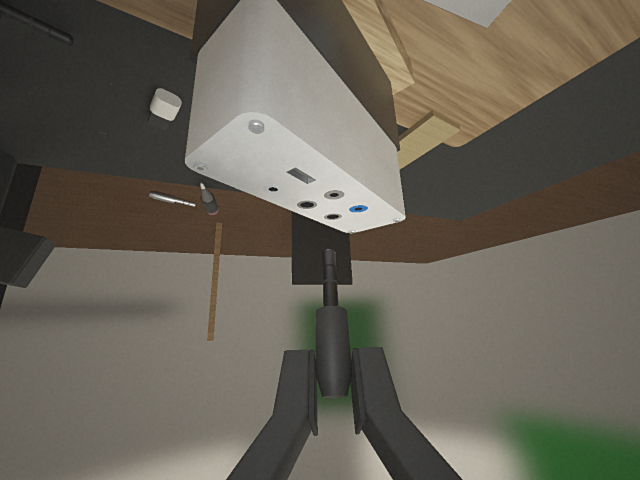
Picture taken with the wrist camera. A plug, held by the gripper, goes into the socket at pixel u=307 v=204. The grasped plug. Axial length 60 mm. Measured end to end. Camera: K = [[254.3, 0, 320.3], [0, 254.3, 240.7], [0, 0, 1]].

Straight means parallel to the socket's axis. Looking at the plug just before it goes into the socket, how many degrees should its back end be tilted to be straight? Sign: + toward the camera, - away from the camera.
-21°
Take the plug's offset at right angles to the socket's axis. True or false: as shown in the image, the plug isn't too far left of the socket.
True
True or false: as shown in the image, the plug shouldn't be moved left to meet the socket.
False
